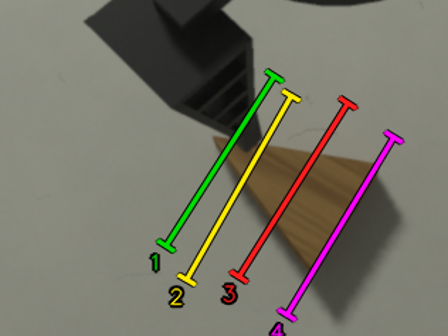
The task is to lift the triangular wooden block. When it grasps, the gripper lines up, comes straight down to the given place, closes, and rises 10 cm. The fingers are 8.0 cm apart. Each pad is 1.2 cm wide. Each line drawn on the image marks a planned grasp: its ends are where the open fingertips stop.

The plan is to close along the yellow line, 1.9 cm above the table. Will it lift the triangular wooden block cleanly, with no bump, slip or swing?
No
